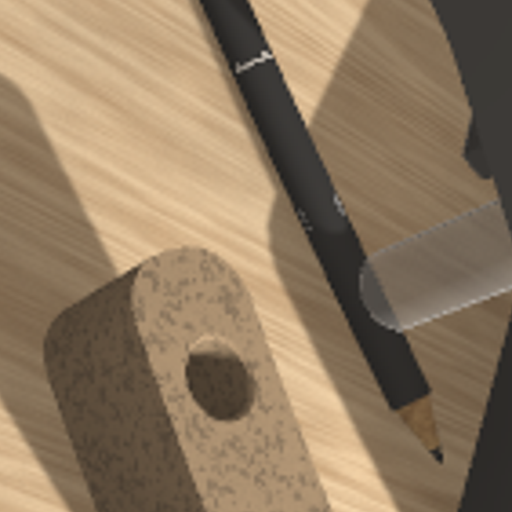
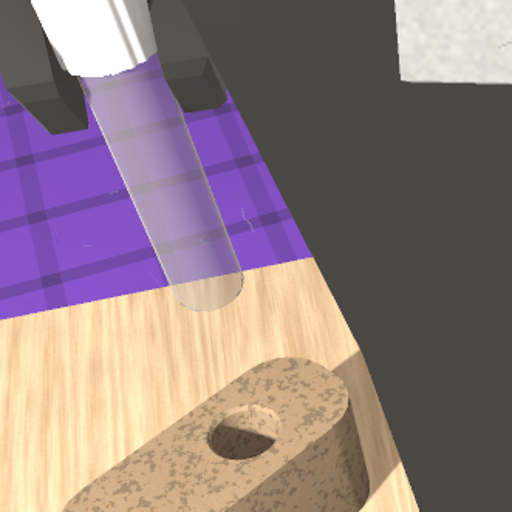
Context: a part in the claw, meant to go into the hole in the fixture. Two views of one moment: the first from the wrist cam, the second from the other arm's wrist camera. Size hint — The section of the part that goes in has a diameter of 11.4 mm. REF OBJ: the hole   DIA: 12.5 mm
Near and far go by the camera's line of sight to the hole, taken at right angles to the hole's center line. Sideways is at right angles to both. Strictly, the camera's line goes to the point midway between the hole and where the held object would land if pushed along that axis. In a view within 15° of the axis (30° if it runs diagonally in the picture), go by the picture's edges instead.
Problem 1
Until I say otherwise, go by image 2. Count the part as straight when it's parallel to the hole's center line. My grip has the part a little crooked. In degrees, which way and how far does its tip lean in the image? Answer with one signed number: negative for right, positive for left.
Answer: -3°
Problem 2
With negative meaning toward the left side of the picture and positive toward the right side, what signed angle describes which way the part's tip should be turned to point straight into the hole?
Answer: -3°
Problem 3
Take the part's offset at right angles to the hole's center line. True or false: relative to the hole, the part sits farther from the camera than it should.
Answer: False
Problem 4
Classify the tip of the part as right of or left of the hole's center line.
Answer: Right
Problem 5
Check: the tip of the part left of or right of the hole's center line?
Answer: Right
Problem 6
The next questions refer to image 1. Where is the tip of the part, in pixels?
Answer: x=386, y=292
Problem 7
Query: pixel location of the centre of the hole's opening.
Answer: x=220, y=377
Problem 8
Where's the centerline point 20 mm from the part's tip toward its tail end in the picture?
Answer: x=490, y=249
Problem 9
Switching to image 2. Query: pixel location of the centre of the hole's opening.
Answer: x=244, y=431
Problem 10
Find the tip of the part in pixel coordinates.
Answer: x=211, y=290
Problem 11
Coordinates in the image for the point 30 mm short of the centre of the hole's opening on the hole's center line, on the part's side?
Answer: x=201, y=310
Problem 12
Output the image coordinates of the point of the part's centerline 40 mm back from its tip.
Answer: x=119, y=68
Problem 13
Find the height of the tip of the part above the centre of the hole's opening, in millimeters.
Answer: 35 mm
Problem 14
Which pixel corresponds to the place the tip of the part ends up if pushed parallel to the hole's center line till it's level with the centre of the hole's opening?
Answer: x=260, y=435
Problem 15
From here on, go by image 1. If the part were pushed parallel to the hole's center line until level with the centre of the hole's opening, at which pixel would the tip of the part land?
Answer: x=232, y=366
